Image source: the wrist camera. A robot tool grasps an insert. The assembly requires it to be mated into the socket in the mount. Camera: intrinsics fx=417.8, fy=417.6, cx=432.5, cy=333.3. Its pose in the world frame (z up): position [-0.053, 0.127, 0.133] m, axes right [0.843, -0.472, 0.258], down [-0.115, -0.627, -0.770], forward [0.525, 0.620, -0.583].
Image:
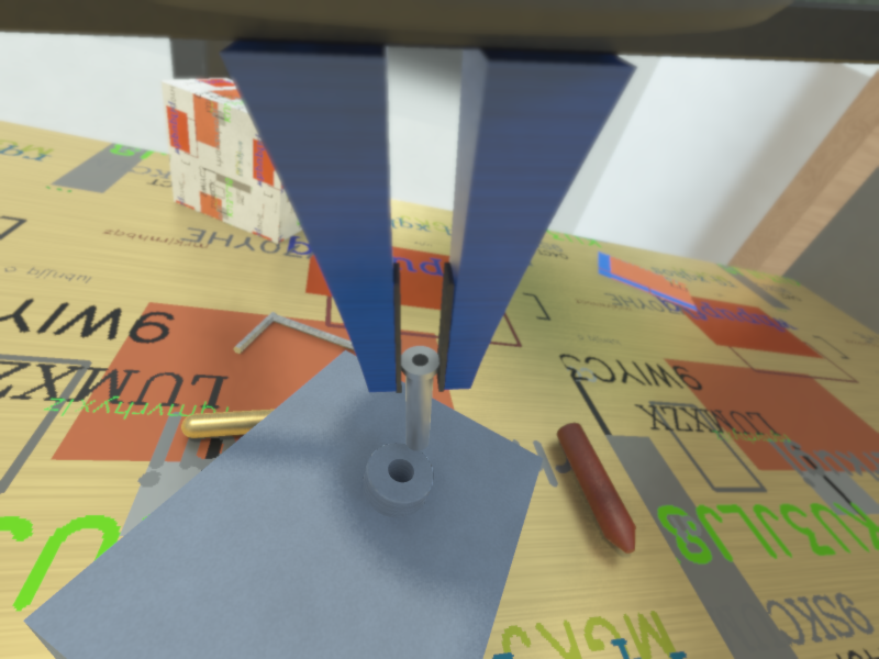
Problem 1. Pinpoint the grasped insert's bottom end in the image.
[417, 440]
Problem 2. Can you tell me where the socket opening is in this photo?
[401, 470]
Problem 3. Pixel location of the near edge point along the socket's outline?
[396, 481]
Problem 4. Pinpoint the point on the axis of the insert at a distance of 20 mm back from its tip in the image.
[418, 396]
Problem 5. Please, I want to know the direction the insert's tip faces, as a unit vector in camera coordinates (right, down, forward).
[-0.04, 0.72, 0.69]
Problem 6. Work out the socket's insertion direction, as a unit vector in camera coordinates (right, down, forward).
[-0.26, 0.77, 0.58]
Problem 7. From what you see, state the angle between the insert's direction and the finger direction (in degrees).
0
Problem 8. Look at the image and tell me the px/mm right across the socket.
3.8
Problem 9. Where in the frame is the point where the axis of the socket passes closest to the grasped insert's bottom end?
[404, 462]
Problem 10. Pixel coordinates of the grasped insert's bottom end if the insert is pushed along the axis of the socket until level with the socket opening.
[414, 448]
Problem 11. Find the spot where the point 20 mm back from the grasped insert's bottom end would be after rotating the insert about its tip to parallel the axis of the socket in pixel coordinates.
[436, 390]
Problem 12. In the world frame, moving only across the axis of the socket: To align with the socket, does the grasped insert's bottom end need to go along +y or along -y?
-y
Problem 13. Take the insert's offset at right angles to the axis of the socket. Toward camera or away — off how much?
8.4 mm away from the camera.
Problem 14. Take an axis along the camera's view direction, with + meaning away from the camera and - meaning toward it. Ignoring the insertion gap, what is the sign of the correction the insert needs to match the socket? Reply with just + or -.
-
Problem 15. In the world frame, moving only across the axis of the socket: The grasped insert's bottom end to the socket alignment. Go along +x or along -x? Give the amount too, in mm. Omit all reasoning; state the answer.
6.7 mm -x
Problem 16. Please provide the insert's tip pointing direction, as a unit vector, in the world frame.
[0.25, 0.00, -0.97]
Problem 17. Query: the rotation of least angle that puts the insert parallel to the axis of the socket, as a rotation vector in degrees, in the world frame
[0, 14, 0]
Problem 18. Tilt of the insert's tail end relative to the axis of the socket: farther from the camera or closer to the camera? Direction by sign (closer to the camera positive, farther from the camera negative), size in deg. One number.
10
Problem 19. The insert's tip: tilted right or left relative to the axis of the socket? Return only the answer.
Right
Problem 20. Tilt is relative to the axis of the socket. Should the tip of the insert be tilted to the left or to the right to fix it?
The tip should be tilted to the left.
